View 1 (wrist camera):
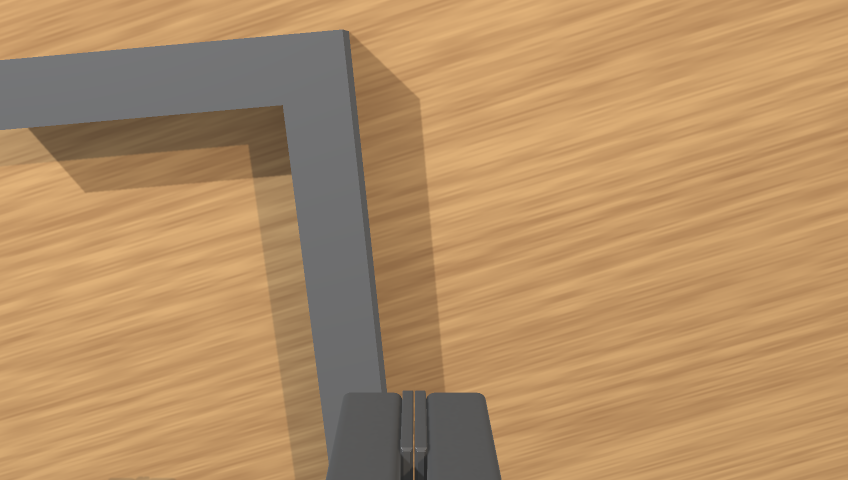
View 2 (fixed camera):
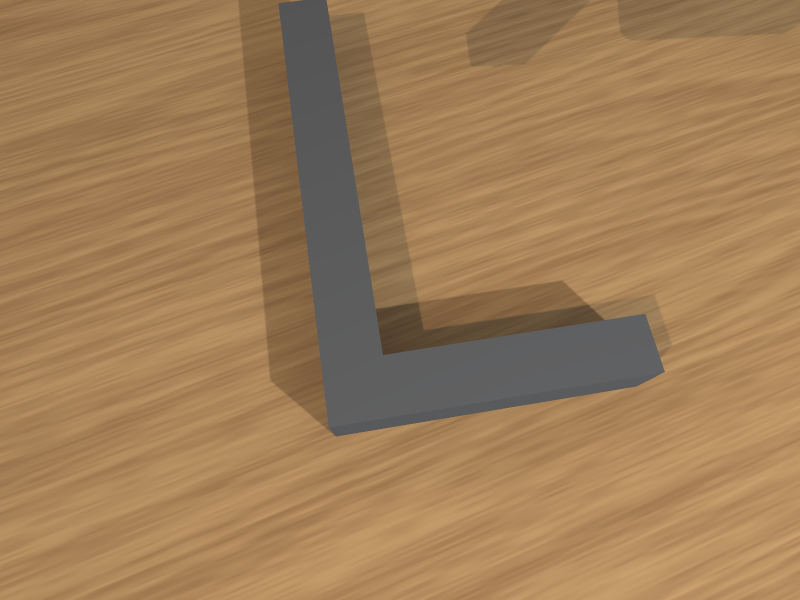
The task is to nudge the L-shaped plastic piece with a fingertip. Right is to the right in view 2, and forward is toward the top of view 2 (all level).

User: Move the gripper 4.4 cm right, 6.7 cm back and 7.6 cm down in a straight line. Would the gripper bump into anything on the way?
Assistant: No.
